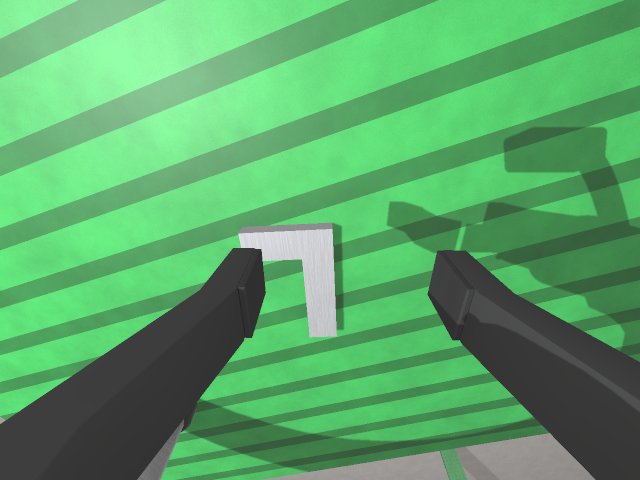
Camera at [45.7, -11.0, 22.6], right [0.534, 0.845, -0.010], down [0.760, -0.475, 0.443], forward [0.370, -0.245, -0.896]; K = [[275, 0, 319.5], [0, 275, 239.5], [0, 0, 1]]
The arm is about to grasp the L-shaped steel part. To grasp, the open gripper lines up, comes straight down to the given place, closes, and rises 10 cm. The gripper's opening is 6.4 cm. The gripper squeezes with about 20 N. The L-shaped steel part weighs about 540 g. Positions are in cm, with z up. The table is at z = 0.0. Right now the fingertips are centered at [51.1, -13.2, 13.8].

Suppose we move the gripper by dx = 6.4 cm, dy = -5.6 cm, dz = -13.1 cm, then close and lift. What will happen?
It's held firmly, and lifts cleanly.
